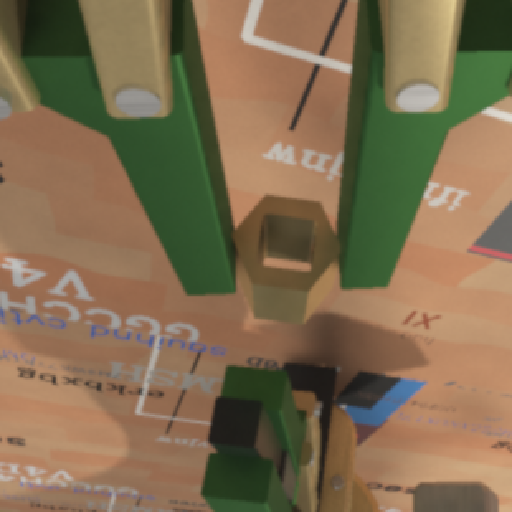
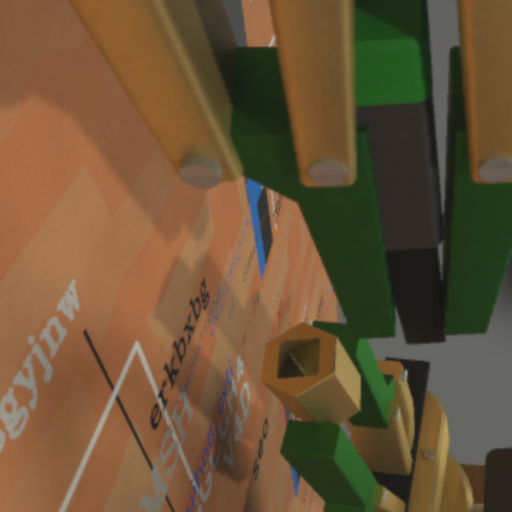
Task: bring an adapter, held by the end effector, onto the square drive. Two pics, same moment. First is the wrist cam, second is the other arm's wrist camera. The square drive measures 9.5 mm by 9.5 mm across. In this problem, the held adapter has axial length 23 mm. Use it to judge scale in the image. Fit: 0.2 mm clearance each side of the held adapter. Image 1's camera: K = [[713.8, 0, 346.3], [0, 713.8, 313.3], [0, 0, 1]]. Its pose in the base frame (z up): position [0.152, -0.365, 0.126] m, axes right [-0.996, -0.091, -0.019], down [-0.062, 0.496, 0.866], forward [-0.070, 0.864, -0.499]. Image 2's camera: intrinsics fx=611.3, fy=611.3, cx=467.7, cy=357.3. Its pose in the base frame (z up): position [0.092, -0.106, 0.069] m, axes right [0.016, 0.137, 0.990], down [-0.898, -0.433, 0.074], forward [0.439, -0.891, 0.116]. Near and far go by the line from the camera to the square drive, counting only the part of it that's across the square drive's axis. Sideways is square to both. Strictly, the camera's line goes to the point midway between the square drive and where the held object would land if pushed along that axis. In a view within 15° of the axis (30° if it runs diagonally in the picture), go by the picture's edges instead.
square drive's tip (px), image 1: [235, 421]
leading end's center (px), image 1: [284, 282]
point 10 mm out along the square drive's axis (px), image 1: [226, 409]
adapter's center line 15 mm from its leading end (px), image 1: [286, 257]
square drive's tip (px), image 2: [425, 324]
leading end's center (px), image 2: [298, 358]
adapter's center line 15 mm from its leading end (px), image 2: [319, 384]
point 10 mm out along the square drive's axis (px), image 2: [428, 340]
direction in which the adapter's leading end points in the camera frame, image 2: [-0.10, -0.45, -0.89]
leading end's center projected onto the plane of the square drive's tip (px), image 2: [296, 355]
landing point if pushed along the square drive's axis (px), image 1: [285, 286]
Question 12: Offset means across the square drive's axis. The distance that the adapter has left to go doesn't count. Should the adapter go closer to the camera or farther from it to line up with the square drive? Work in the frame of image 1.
Closer
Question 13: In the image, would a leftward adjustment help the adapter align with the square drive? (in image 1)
Yes
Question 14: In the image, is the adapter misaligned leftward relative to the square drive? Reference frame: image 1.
No
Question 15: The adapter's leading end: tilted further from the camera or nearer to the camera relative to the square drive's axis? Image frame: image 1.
further
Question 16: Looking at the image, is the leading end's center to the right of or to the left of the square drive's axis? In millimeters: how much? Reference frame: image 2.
left, 29.9 mm
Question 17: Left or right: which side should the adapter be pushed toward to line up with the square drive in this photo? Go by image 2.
right
